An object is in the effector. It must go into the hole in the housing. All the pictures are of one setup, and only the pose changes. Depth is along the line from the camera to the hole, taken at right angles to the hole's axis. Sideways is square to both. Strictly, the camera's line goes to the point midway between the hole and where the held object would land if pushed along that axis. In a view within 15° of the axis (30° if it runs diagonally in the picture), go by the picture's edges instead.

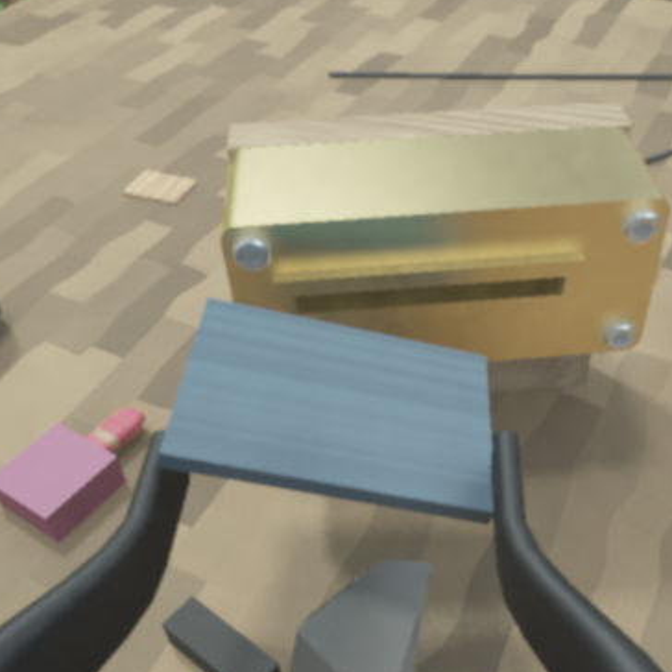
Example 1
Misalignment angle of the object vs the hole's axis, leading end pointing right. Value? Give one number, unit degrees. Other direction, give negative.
6.5
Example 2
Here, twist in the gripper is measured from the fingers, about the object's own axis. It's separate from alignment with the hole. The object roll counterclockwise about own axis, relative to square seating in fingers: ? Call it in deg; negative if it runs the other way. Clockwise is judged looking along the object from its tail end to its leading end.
-16.1
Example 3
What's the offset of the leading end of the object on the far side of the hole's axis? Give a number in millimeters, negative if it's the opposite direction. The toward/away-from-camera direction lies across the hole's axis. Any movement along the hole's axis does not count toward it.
-1.4
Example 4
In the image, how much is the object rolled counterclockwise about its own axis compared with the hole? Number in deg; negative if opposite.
-16.1
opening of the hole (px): [431, 295]
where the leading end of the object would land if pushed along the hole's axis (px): [346, 299]
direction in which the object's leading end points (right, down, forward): [0.01, -0.68, 0.73]

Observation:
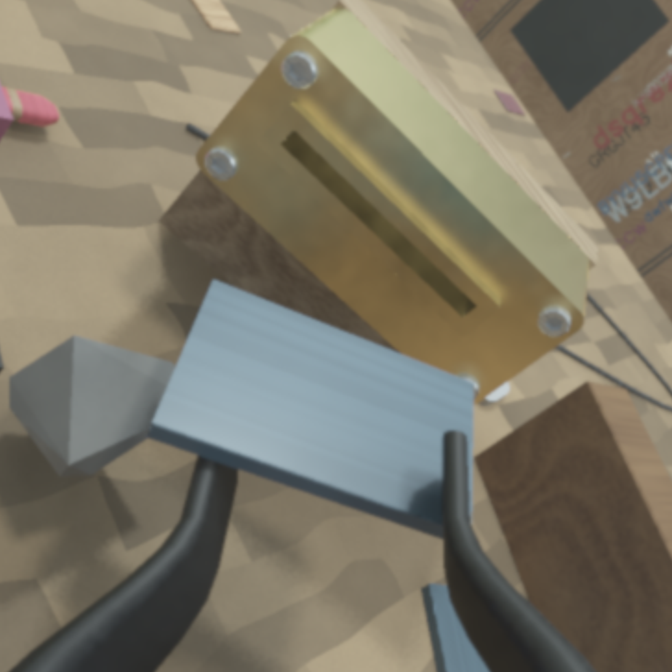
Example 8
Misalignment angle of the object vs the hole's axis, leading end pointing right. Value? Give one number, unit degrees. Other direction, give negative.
-11.3
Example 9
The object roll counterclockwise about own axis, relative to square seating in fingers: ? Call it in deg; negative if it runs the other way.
-26.1
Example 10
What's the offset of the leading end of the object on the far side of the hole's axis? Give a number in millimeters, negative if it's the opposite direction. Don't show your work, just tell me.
7.5
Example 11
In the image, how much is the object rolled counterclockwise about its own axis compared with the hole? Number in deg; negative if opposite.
16.5
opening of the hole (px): [381, 227]
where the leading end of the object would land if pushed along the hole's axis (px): [385, 266]
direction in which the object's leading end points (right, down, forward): [0.06, -0.65, 0.76]

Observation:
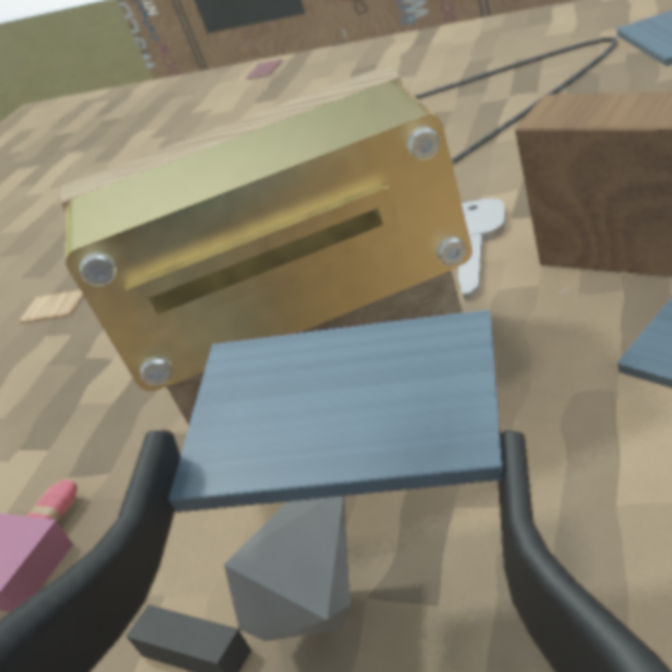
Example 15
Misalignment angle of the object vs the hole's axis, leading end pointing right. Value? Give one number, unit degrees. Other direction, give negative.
21.6
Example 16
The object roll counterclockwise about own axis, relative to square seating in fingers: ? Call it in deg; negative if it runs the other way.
9.4
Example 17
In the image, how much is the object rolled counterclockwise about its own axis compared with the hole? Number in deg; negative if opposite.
-3.0
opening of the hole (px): [268, 260]
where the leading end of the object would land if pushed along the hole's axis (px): [306, 248]
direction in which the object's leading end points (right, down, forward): [0.01, -0.68, 0.73]

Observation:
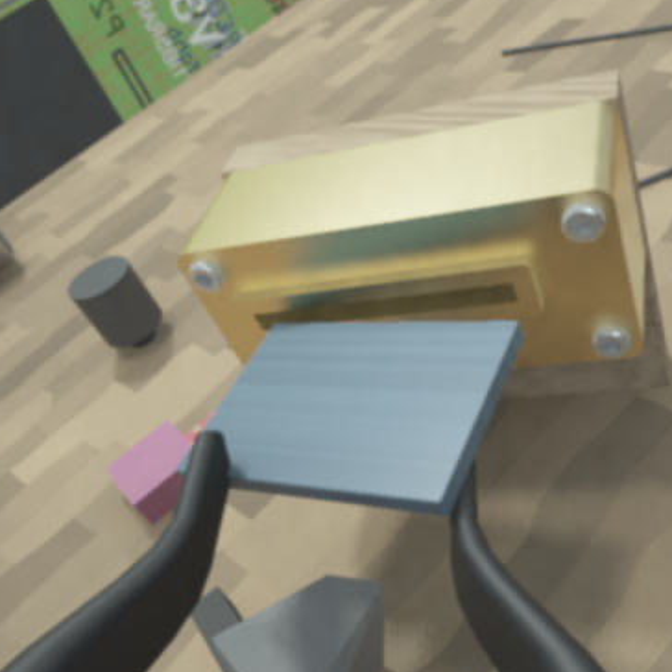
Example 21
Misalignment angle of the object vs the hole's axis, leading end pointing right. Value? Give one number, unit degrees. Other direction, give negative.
9.8
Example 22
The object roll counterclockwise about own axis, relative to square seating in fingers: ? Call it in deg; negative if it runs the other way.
22.6
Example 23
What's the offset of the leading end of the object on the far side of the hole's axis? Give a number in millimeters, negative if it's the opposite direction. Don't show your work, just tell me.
-3.2
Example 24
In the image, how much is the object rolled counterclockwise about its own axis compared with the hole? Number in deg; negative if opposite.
3.8
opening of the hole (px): [379, 308]
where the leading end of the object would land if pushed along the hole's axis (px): [398, 301]
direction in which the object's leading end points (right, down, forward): [0.37, -0.72, 0.59]

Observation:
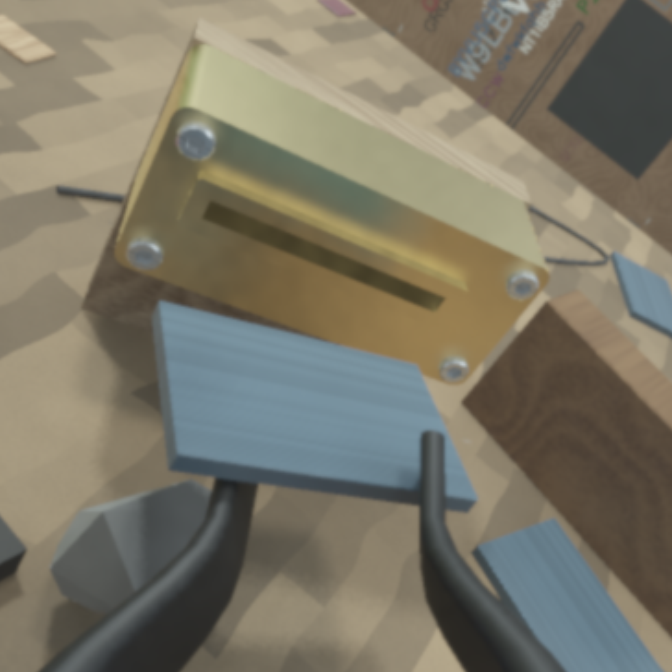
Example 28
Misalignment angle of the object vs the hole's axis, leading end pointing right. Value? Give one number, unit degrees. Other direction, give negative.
-11.4
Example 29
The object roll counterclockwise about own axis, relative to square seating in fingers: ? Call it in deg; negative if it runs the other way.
-31.0
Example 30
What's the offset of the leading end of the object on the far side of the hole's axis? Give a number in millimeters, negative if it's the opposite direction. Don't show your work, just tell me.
2.1
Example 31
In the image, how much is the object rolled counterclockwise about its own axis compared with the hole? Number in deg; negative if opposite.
0.3
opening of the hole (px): [330, 260]
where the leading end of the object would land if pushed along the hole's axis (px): [296, 268]
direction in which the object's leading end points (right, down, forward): [-0.30, -0.63, 0.72]

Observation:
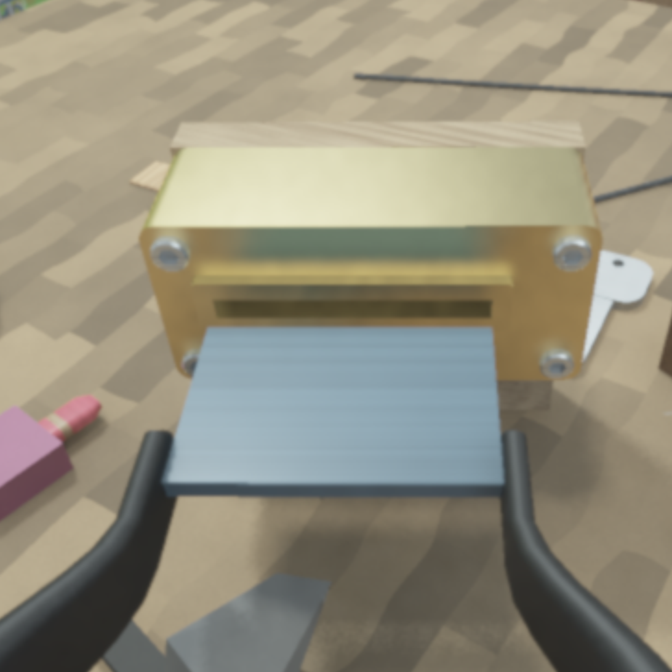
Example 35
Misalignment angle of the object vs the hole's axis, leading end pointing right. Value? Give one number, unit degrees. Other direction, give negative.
0.0
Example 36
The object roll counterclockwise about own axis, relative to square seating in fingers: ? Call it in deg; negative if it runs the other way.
0.0
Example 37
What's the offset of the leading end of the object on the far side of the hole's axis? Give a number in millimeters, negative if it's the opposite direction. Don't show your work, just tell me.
0.0
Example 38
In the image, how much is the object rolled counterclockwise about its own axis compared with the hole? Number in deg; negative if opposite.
0.0
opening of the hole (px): [353, 309]
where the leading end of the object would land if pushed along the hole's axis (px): [353, 309]
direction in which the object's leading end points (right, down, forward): [0.01, -0.68, 0.73]
